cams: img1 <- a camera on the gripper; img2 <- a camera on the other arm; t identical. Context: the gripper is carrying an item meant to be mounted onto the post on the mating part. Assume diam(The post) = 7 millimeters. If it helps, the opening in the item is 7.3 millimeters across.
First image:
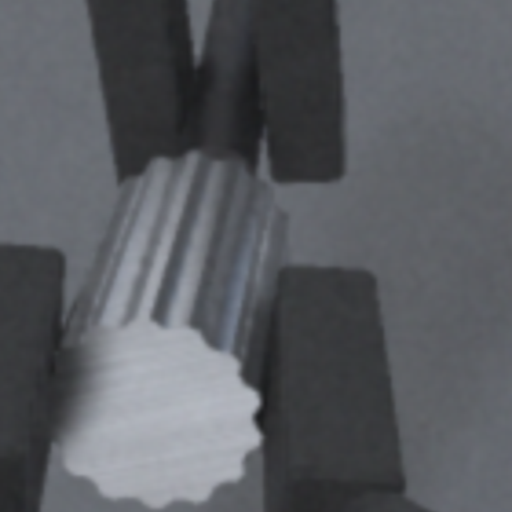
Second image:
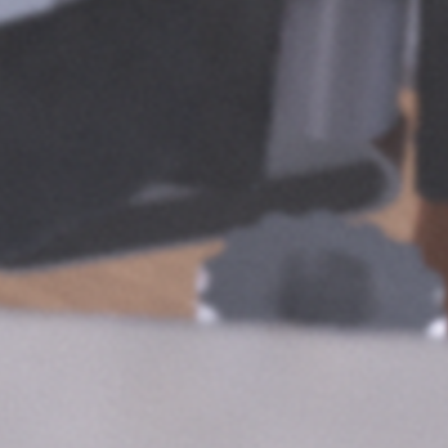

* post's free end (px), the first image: [214, 182]
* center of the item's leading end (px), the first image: [199, 235]
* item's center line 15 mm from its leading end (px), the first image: [169, 344]
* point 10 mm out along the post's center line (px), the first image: [202, 248]
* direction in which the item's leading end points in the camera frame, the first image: [0.11, -0.38, 0.92]
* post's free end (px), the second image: [338, 102]
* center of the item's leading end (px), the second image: [322, 289]
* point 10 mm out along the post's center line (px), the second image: [324, 250]
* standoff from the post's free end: 11.1 mm
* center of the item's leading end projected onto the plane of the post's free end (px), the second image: [338, 124]
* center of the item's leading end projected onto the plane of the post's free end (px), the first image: [213, 162]
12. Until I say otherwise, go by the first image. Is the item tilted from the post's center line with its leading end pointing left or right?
right
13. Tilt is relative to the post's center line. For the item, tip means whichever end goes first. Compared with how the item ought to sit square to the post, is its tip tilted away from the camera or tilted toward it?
Away from the camera
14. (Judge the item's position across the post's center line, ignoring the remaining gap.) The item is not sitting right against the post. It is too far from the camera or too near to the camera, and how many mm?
Too near to the camera, by 1.9 mm.
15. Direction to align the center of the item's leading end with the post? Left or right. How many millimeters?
0.4 mm right
